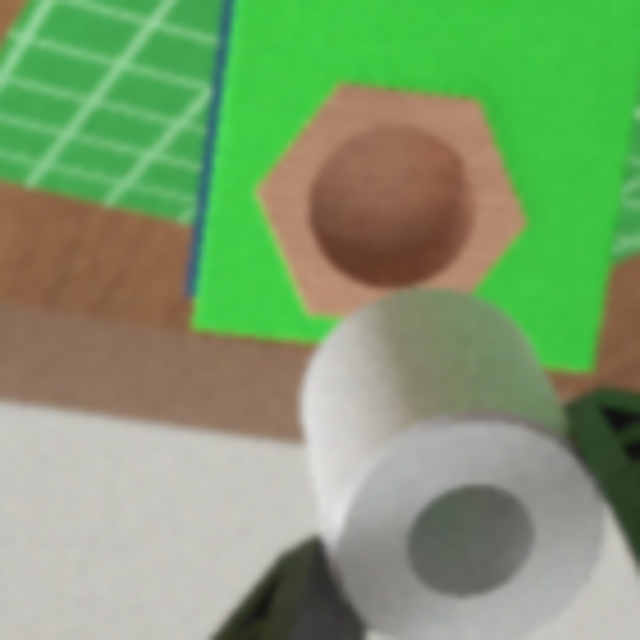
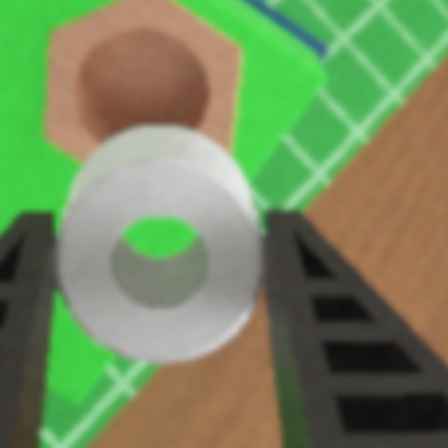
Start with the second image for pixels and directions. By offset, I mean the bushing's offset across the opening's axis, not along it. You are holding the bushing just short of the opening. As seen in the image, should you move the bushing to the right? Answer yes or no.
No
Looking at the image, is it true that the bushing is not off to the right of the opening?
No
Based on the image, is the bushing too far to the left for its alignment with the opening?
No
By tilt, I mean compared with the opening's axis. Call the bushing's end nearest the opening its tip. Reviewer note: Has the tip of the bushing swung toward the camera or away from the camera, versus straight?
The tip has swung 8° away from the camera.
